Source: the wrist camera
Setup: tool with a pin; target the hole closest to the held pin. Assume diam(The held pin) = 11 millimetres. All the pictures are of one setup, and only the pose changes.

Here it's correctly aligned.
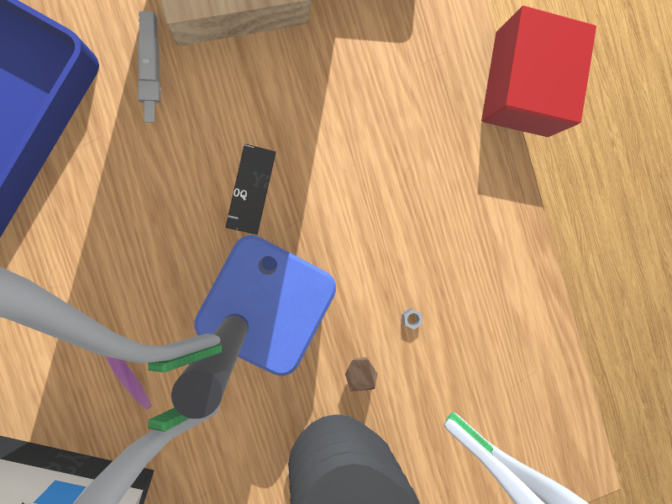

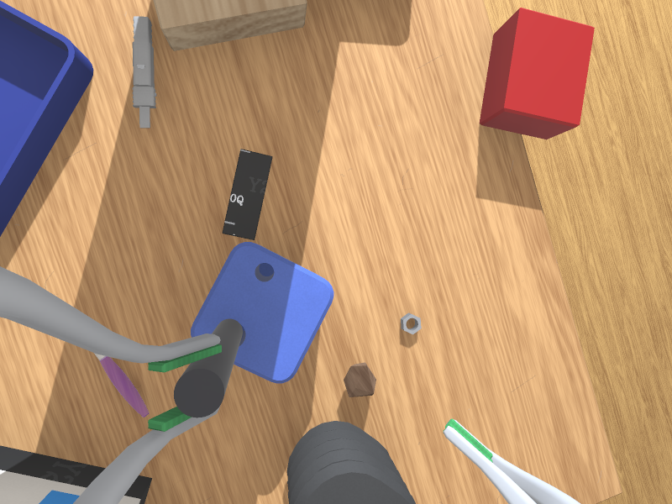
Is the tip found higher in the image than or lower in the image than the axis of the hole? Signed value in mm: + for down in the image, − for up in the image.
-1.7
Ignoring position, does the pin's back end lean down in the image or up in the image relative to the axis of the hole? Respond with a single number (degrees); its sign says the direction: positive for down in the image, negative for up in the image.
-1
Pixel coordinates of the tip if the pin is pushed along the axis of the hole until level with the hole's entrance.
(229, 331)

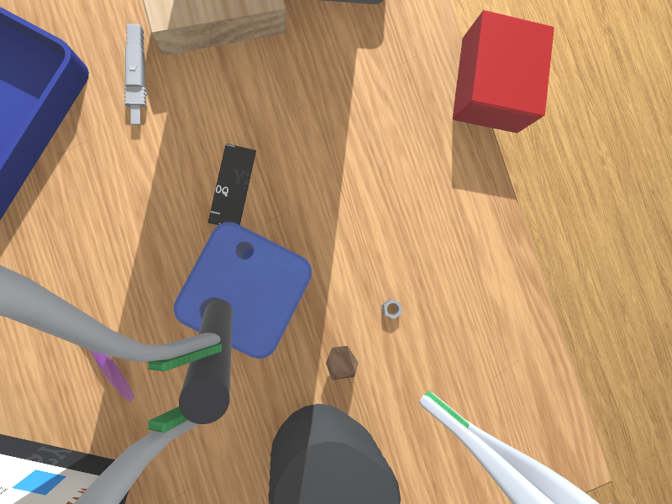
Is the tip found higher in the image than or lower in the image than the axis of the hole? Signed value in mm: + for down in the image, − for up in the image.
0.0
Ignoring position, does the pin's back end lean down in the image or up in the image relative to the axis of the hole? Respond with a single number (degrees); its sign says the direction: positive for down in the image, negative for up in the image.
+10
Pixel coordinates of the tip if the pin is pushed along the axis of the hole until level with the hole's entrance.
(222, 310)

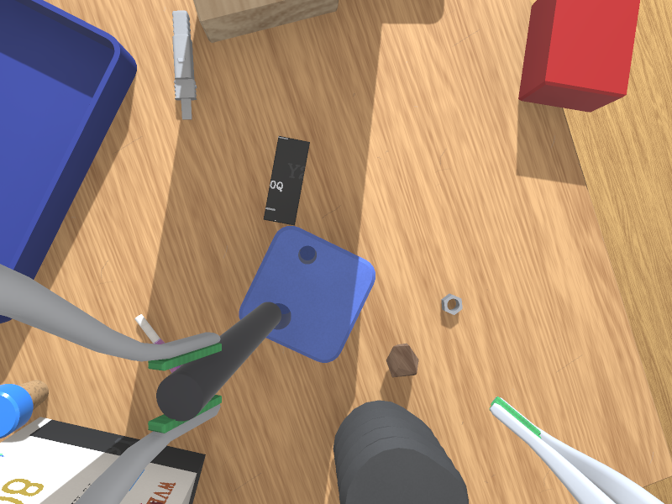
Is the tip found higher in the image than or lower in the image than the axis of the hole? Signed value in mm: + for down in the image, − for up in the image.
-1.9
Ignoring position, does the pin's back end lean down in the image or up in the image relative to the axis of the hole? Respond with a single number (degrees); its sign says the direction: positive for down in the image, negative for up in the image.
+3
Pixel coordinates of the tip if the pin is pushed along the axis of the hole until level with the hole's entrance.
(270, 312)

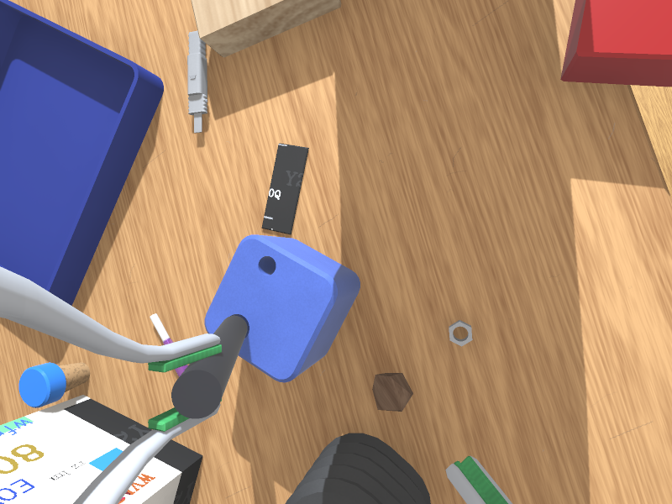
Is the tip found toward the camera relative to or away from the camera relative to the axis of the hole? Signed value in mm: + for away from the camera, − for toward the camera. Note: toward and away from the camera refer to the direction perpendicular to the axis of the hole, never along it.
+0.1
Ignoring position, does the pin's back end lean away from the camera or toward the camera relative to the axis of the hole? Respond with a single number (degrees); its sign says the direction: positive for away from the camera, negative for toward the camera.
-23
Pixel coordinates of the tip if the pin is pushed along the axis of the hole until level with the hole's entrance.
(237, 327)

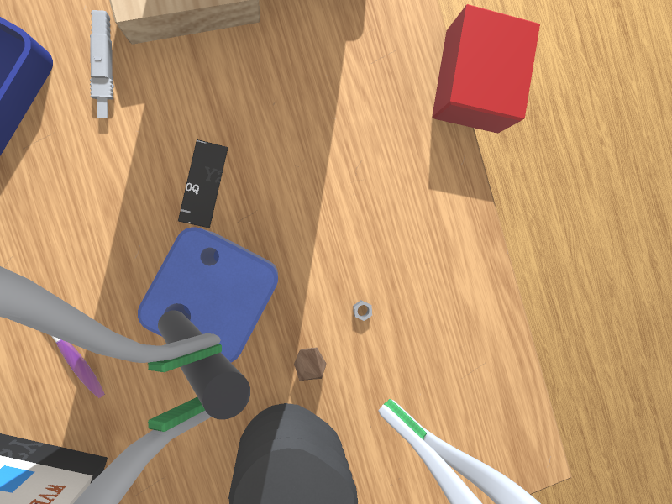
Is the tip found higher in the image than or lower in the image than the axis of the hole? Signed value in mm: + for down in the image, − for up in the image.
+0.4
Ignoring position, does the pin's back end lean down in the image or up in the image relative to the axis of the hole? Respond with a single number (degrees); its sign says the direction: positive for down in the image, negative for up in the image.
+3
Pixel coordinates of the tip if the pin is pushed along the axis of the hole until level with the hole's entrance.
(182, 317)

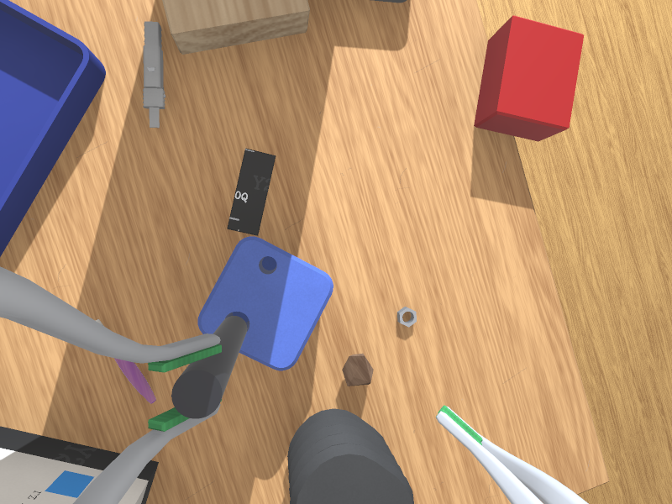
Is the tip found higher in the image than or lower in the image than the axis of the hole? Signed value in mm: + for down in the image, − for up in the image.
-0.1
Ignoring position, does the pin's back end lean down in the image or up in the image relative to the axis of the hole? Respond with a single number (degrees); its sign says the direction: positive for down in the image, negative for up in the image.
0
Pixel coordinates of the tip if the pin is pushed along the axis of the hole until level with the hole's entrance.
(236, 324)

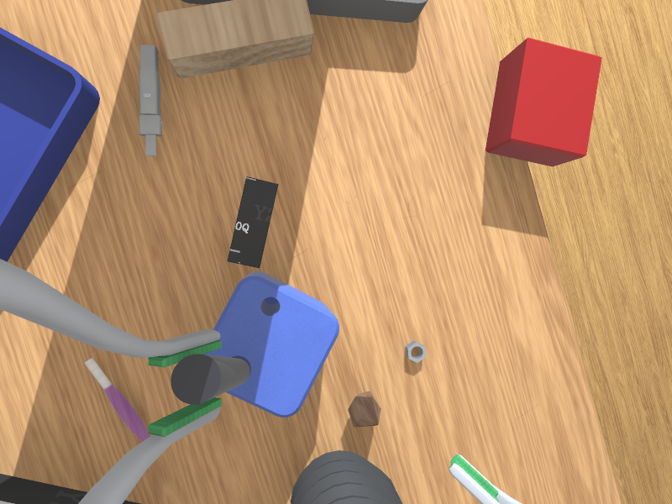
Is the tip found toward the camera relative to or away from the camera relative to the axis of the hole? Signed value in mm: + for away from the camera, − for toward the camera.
+0.2
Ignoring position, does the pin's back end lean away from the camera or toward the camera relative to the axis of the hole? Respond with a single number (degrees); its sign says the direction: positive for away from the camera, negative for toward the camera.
-14
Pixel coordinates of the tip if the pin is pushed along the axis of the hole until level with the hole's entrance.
(236, 369)
